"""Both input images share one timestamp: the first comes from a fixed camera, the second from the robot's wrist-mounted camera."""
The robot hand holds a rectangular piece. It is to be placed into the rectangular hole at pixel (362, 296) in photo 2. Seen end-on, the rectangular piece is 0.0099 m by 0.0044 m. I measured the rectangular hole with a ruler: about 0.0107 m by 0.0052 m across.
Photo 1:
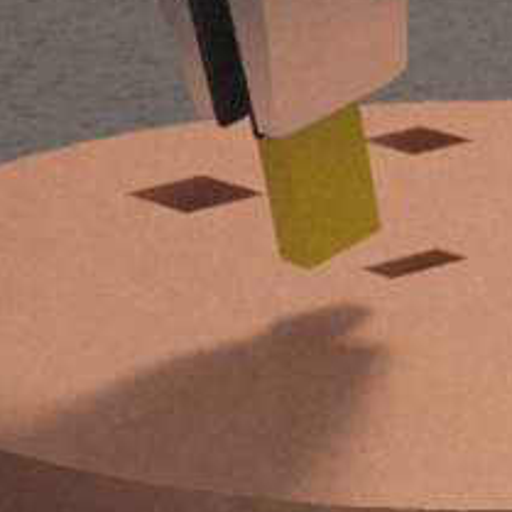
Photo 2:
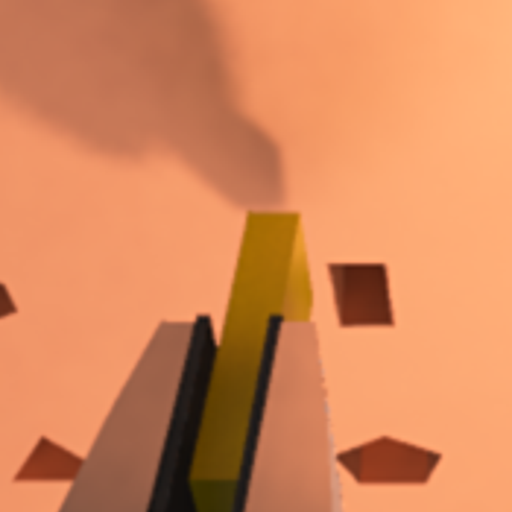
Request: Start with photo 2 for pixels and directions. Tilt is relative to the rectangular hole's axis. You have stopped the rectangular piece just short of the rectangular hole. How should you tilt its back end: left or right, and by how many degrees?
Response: Right, 3°
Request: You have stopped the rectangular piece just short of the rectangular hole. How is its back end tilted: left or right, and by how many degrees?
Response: Left, 3°
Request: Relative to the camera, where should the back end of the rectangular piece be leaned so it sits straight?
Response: Away from the camera
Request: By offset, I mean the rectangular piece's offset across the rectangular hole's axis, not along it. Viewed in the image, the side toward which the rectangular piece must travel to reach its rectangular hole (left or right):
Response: Right
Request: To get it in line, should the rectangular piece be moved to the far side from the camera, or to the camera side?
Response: To the far side from the camera, 15 mm.
